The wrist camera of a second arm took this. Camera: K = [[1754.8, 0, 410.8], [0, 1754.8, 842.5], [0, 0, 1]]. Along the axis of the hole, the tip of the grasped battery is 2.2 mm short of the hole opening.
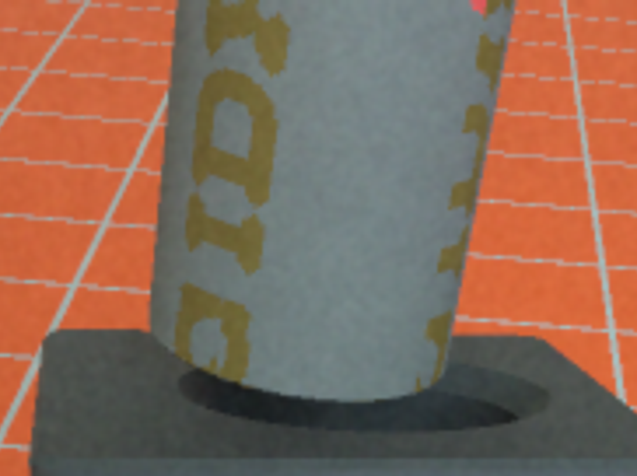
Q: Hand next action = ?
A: Swing the grasped battery's tail end 7.2 deg left and 10.1 deg to the far side, pivoting on its tip. Shift the grasped battery 4.7 mm right and 4.0 mm to the near side. Then slide it straight in.
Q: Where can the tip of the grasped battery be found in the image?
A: (298, 343)
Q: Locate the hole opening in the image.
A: (364, 389)
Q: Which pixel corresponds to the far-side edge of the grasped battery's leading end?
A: (304, 294)
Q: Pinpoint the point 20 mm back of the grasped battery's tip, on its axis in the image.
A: (340, 41)
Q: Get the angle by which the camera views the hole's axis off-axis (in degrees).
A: 78.5 deg
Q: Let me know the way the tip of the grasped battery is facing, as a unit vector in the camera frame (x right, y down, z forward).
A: [-0.17, 0.80, 0.58]
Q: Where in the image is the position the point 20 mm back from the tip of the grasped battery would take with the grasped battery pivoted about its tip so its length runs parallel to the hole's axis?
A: (302, 30)
